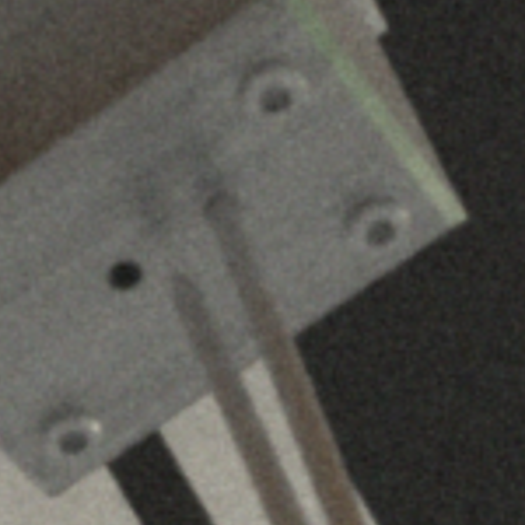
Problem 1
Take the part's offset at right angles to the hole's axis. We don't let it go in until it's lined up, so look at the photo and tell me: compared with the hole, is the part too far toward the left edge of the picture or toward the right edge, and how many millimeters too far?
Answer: Toward the right edge, 3.6 mm
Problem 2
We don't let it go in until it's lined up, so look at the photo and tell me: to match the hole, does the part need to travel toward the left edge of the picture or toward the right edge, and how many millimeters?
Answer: Toward the left edge, 3.6 mm
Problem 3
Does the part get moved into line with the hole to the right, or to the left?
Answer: left
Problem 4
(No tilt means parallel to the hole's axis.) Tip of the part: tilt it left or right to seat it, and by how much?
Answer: Right by 3°
